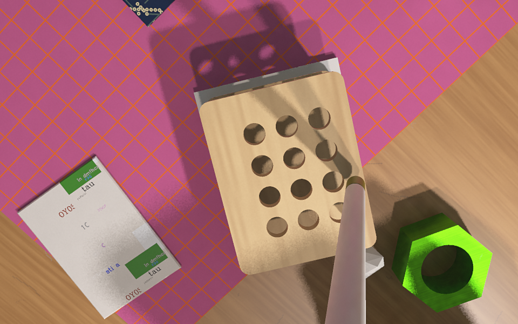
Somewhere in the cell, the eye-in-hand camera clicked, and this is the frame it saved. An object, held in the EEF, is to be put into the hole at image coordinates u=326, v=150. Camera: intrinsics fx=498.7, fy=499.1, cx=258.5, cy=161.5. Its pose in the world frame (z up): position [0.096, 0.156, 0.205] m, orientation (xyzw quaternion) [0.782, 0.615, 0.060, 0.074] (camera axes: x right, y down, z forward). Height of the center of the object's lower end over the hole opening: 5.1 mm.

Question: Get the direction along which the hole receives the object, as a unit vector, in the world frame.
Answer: [0.00, 0.00, -1.00]
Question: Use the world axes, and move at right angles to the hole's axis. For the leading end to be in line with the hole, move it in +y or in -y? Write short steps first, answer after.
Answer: Move right ≈ -11.8 mm, along [0.24, 0.97, 0.00]
Move down in the image ≈ -13.3 mm, along [0.97, -0.24, 0.00]
y: -11.8 × 0.97 + -13.3 × -0.24 = -8.3 mm
So: -y
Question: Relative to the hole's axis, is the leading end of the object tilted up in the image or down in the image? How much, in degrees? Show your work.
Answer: Leading end at (355, 184)
50 mm back along its center line: (353, 220)
If it were straight, that would be at (386, 221)
The difference has a component of 0.0 px up in the image
At about 3.03 px/mm, that's 0.0 / 3.03 = 0.0 mm
Its tail end leans asin(0.0 / 50) = 0° that way
So: 0°
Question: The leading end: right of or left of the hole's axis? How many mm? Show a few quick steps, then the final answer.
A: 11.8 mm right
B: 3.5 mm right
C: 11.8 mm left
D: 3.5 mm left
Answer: Leading end at (355, 184), hole at (326, 150)
Gap along the axis ≈ 5.1 mm
Pushed straight in, it lands at (353, 181)
Its miss has a component of 27.9 px right
Scale that way ≈ 2.37 px/mm
Offset = 27.9 / 2.37 = 11.8 mm
So: A
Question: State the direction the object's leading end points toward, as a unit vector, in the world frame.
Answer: [0.05, 0.20, -0.98]
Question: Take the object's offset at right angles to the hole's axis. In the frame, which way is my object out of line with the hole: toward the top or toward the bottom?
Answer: bottom
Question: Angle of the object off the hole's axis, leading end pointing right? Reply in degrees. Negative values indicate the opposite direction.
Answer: 12
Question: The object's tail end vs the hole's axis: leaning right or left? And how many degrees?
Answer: Left, 12°
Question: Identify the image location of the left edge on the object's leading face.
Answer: (348, 183)
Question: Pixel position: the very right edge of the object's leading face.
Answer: (362, 184)
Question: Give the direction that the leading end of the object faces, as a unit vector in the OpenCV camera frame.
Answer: [0.20, -0.19, 0.96]
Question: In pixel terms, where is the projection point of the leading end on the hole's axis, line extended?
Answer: (328, 152)
